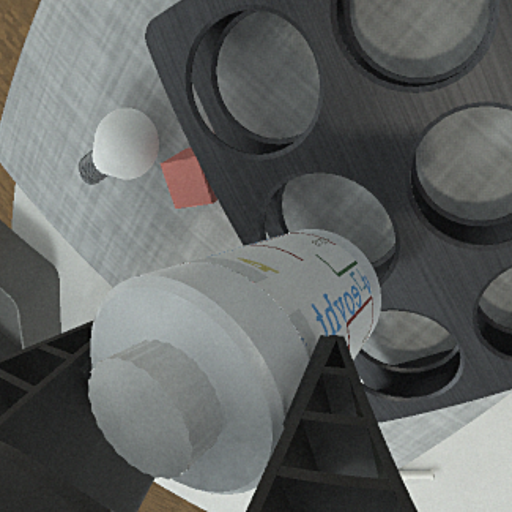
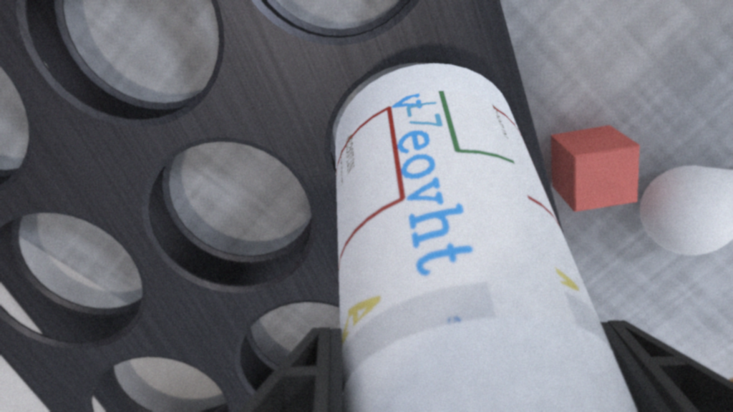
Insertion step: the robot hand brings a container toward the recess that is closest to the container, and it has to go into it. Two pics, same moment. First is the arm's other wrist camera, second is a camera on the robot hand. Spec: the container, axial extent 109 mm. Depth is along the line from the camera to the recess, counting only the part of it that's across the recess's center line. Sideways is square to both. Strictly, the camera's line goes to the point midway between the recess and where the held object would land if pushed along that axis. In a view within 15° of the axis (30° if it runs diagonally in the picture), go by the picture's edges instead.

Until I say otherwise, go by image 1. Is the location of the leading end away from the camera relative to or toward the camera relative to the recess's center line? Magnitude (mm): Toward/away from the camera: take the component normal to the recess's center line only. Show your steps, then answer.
Image 1: leading end at [318, 293], recess at [327, 239]
Image 2: leading end at [422, 137], recess at [415, 150]
Let g be the gap along the axis, d the offset away from image 1's camera, and s the offset to the right in image 1
s ≈ 6.5 mm
In image 1 it looks 20.3 mm out along the axis: 0.53 g + 0.85 d - 0.03 s = 20.3
In image 2 it looks -2.8 mm out along the axis: 0.34 g - 0.62 d - 0.7 s = -2.8
Solving: g = 23.0 mm, d = 9.8 mm
Final answer: away, 9.8 mm

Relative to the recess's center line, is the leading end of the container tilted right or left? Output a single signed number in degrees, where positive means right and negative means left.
12

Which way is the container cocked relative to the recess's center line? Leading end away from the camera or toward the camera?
away
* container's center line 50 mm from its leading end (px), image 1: [263, 332]
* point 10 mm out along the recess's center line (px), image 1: [320, 250]
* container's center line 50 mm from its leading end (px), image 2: [451, 275]
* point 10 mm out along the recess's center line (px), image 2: [418, 160]
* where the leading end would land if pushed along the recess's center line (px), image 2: [414, 116]
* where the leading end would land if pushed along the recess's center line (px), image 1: [332, 263]

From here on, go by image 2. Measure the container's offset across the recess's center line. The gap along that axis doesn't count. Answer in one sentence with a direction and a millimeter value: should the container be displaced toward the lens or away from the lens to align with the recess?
It should be displaced 11.2 mm away from the lens.

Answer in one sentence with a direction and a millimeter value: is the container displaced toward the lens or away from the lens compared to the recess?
It is displaced 11.2 mm toward the lens.
